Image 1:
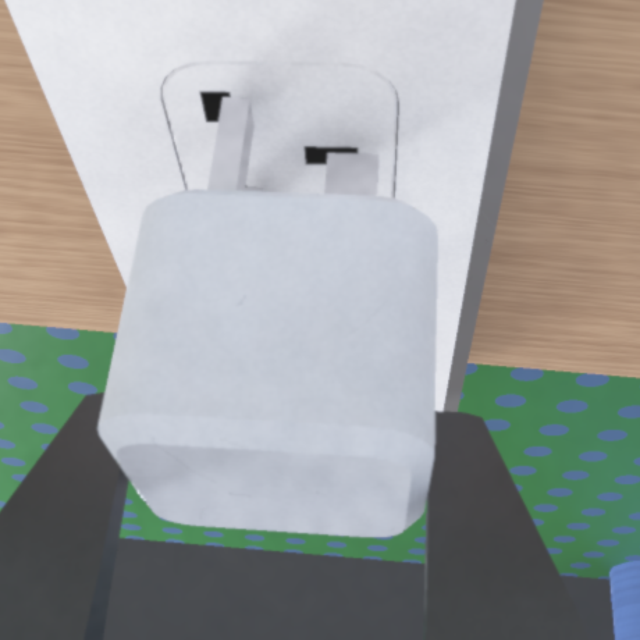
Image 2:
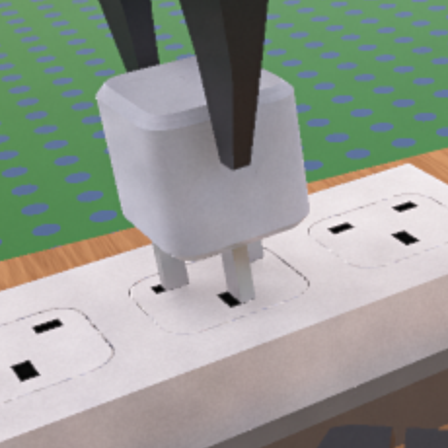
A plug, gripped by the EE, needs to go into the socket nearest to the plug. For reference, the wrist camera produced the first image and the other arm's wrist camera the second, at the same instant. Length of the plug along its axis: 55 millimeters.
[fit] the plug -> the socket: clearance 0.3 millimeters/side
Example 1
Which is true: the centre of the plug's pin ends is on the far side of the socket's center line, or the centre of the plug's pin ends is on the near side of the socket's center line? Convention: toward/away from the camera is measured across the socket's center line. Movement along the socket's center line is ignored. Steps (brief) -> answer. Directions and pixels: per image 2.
Image 2: tip at [229, 285], socket at [219, 287]
Image 1: tip at [306, 157], socket at [285, 155]
Let g be the gap along the axis, d the offset away from image 2's camera, and s the offset to the right in image 2
s ≈ 2.7 mm
In image 2 it looks 0.1 mm out along the axis: 0.88 g + 0.47 d = 0.1
In image 1 it looks 3.4 mm across the axis (right is positive): -0.97 d + 0.23 s = 3.4
Solving: g = 1.6 mm, d = -2.9 mm
Answer: Near side

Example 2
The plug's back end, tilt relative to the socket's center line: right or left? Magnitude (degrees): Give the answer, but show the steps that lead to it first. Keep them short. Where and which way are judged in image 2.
Tip at [229, 285]
50 mm back along its center line: [195, 102]
If it were straight, that would be at [200, 102]
The difference has a component of 4.2 px left
At about 4.26 px/mm, that's 4.2 / 4.26 = 1.0 mm
Its back end leans asin(1.0 / 50) = 1° that way, so its tip points right
Answer: Left, 1 deg
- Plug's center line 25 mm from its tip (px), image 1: [292, 293]
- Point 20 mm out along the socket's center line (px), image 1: [274, 258]
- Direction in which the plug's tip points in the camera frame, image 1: [0.08, -0.87, 0.49]
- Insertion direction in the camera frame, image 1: [0.07, -0.86, 0.50]
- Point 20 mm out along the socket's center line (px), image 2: [207, 219]
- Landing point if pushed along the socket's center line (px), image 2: [230, 291]
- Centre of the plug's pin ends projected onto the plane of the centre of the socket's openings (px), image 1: [307, 149]
